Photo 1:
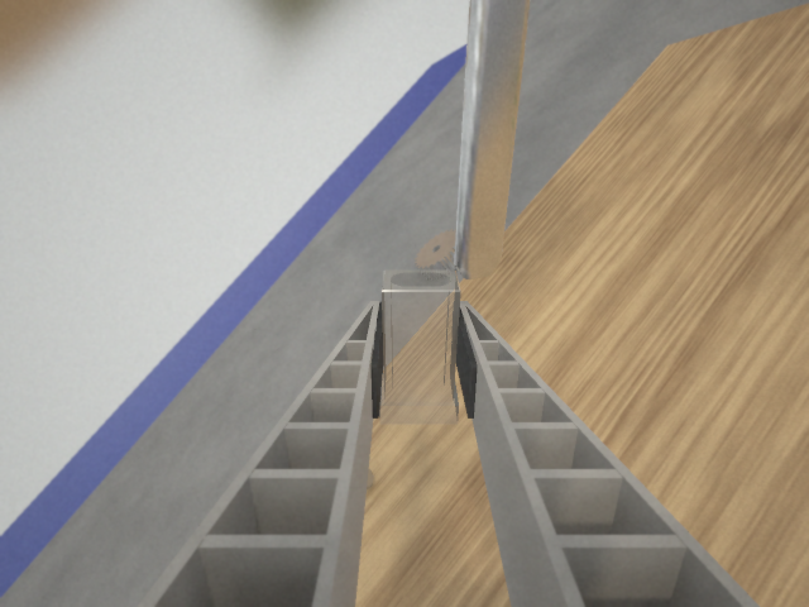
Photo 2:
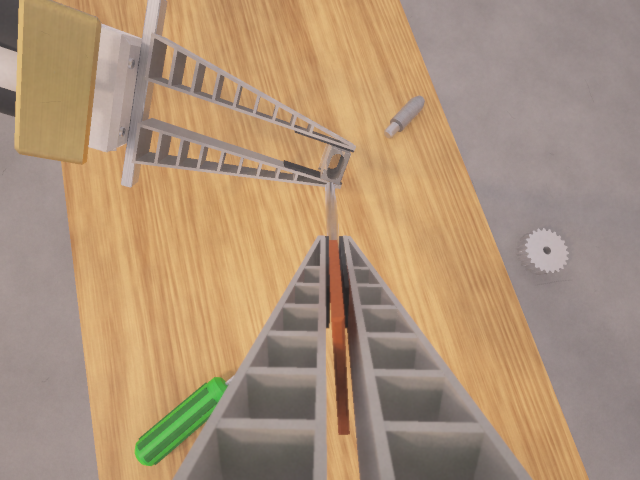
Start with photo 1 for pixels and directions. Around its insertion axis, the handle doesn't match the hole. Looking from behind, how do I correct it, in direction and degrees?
Clockwise by 23°

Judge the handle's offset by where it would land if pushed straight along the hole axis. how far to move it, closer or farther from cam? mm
closer, 3.6 mm

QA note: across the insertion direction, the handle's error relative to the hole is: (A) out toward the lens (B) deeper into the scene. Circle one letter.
B

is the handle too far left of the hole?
no

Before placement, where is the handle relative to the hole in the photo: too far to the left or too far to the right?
It's too far to the right.

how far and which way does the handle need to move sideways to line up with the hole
14.4 mm left

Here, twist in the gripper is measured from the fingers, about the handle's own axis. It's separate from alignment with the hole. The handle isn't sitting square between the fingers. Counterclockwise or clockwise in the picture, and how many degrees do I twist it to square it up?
Clockwise, 4°
